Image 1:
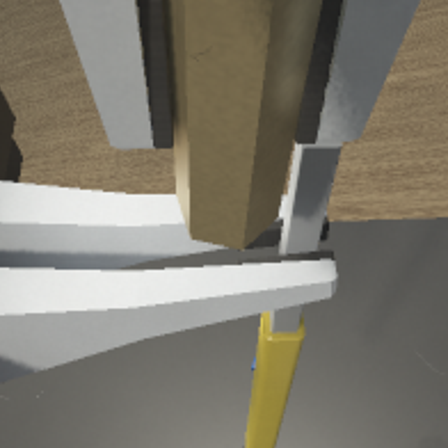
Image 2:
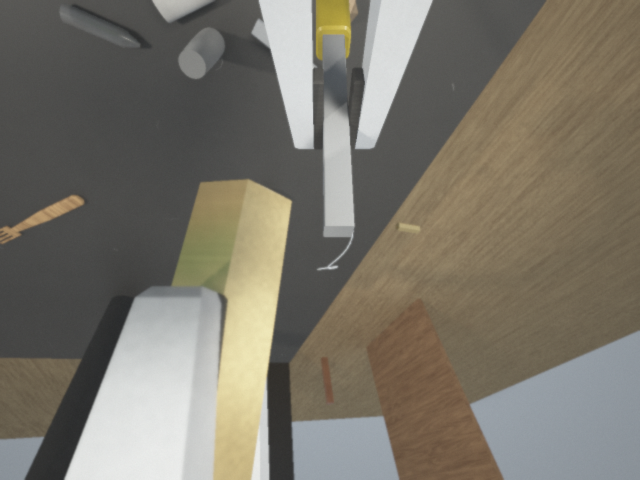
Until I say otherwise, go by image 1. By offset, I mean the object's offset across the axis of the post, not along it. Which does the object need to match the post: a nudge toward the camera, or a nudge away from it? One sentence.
It needs a nudge away from the camera.

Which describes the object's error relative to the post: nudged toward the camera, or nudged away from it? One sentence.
It's nudged toward the camera.

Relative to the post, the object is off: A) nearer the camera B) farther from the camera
A

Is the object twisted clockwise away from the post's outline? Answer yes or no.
No

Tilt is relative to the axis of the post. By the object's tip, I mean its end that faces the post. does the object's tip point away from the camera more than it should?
yes

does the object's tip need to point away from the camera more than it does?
no

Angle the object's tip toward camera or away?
toward

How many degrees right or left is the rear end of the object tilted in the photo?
2° right.

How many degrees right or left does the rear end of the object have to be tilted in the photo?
2° left.

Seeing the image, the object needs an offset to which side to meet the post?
The right
